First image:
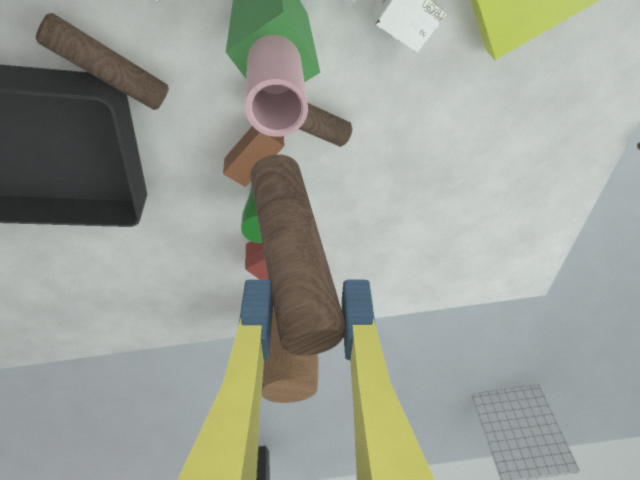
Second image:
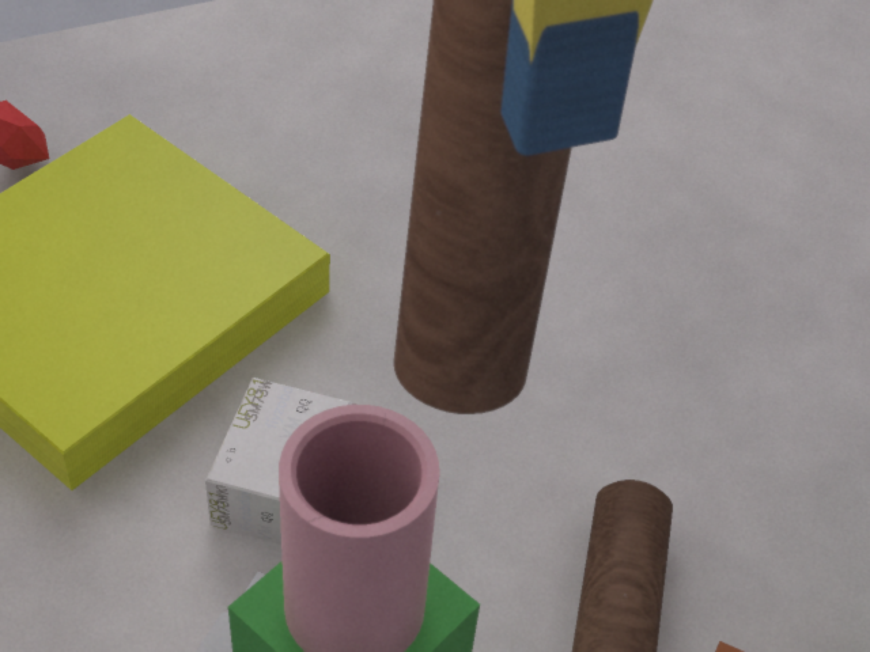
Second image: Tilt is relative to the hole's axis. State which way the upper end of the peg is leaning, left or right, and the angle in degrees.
Right, 2 degrees

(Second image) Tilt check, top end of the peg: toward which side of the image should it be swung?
Left

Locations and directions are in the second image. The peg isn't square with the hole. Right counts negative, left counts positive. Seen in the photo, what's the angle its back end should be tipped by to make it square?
2°

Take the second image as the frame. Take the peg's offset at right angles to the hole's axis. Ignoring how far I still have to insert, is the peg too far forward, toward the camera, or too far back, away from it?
It's too far back.

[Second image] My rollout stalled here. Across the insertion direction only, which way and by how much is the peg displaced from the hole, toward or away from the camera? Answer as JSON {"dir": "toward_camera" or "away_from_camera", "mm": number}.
{"dir": "away_from_camera", "mm": 2.7}

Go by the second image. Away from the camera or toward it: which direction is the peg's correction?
Toward the camera.

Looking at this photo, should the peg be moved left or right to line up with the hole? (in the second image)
It should be moved left.

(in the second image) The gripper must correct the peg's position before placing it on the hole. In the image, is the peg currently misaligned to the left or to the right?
To the right

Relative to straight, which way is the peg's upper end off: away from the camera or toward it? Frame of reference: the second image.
Its upper end is off away from the camera.

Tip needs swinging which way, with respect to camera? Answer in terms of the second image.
Away from the camera.
